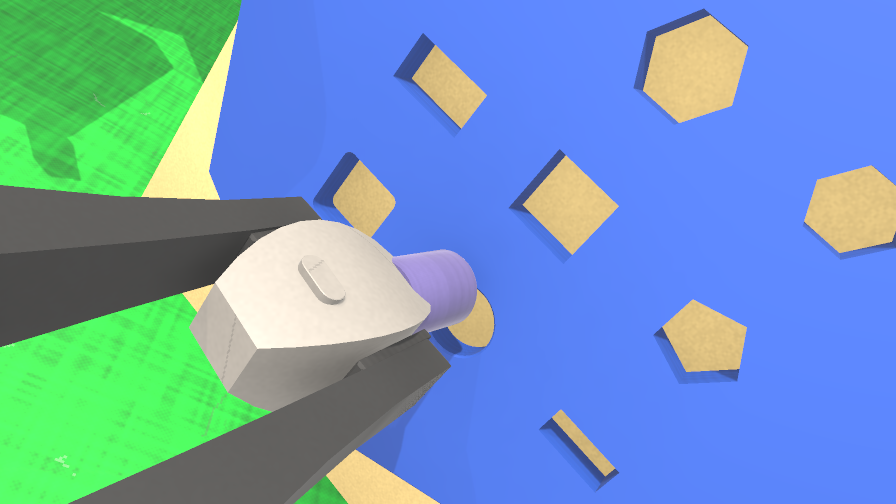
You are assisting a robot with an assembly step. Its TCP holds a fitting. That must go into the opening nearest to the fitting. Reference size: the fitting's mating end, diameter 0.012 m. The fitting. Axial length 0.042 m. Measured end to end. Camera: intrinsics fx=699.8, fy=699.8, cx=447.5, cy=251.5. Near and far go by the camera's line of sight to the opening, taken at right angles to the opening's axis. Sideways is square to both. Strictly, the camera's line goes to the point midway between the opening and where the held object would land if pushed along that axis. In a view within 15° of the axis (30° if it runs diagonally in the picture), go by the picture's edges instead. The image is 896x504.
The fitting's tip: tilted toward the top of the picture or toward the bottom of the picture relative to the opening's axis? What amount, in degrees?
6° down

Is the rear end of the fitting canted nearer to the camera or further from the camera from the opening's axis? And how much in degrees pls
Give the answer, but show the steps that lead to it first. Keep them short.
Tip at (447, 286)
30 mm back along its center line: (302, 319)
If it were straight, that would be at (330, 334)
The difference has a component of 21.3 px further from the camera
At about 6.3 px/mm, that's 21.3 / 6.3 = 3.4 mm
Its rear end leans asin(3.4 / 30) = 7° that way, so its tip points nearer to the camera
Final answer: 7° further

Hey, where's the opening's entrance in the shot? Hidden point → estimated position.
(458, 319)

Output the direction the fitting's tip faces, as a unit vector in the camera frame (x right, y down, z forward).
[0.59, -0.09, 0.80]

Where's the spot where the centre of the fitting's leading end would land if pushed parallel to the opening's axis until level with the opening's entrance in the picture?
(454, 284)
